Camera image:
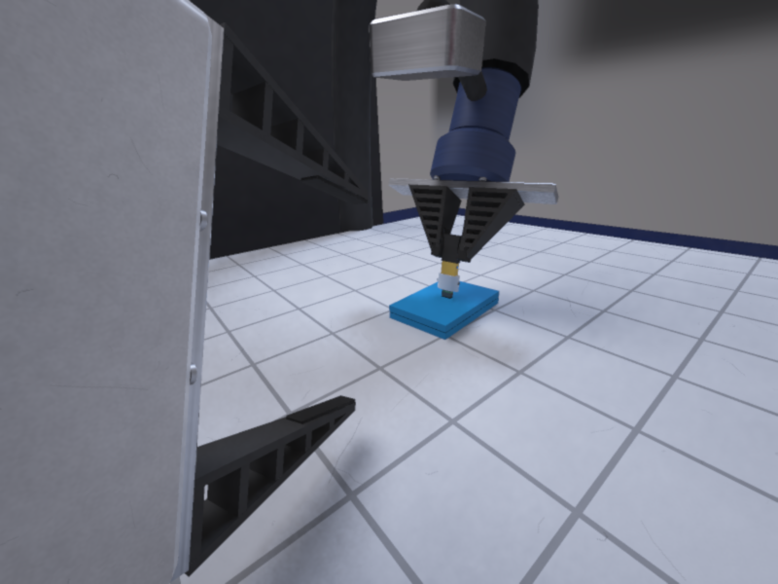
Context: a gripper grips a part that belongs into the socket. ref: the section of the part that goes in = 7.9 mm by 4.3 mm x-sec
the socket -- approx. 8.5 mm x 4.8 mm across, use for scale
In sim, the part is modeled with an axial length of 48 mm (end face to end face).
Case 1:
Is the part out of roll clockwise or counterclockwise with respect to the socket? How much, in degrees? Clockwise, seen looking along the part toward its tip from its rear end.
Hard to tell from this view: probably between 30 deg clockwise and 15 deg counterclockwise. I'd look again from closer, or from another side.
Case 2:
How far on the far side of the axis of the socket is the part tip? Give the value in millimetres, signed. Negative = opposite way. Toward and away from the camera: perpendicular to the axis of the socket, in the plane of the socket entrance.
+0.1
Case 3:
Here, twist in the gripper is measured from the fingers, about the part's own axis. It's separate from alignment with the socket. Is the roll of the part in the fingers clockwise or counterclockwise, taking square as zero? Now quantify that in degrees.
Can't tell exactly from this view: somewhere between 13 deg clockwise and 33 deg counterclockwise. A closer look or another angle would help.
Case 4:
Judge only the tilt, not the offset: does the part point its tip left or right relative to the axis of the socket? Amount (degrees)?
left, 4 deg
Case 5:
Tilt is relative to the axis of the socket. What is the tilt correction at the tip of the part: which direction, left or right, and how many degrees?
Right, 4°
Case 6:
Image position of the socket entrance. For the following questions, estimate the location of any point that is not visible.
(447, 296)
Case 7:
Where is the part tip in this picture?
(447, 296)
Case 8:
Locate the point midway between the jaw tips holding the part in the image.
(450, 258)
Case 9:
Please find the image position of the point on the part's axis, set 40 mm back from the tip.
(452, 245)
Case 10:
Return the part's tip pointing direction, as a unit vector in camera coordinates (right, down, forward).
[-0.04, 0.95, 0.30]
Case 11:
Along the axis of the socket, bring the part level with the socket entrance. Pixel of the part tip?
(447, 296)
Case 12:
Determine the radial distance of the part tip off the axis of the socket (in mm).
0.2 mm
